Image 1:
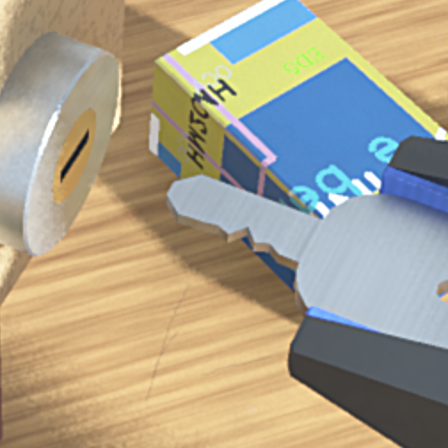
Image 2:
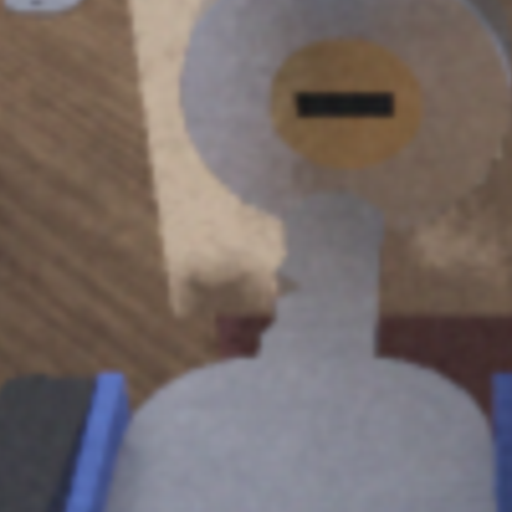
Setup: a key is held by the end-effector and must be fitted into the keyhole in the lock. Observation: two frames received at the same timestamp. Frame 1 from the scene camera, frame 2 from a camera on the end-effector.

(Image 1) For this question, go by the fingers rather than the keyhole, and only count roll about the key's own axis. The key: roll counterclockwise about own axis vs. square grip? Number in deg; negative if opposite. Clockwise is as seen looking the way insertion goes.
0

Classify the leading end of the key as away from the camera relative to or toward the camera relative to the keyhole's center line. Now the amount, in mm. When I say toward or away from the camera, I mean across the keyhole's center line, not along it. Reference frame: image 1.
0.0 mm

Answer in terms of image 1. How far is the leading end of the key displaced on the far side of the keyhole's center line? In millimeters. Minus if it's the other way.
0.0

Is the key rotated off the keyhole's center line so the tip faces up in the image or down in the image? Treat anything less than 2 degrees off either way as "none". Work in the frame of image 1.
none
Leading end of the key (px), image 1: (170,192)
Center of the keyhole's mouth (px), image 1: (74,156)
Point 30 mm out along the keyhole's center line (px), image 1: (264,228)
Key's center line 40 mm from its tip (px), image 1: (432,291)
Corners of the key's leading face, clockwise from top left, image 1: (174,181), (173,190), (166,203), (166,194)
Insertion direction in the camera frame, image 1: [-0.89, -0.38, 0.24]
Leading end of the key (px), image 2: (334,200)
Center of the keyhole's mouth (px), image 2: (345,104)
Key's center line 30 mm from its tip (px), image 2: (307,451)
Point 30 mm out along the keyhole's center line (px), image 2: (322,311)
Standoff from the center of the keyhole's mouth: 15.3 mm
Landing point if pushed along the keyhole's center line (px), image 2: (345,104)
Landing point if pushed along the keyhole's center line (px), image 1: (74,156)
